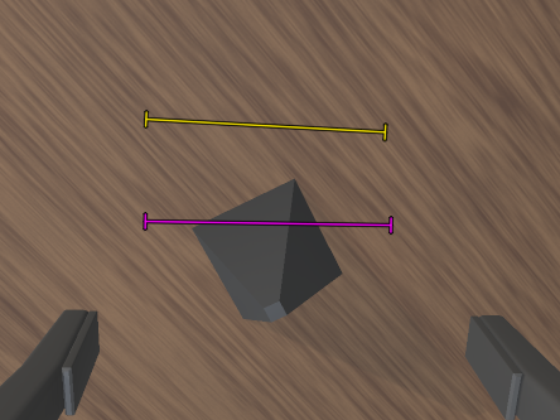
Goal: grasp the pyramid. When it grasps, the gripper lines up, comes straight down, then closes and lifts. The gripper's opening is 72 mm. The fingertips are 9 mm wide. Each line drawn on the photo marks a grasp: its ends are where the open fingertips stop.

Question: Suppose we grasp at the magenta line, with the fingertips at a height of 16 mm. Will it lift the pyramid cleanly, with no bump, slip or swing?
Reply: No
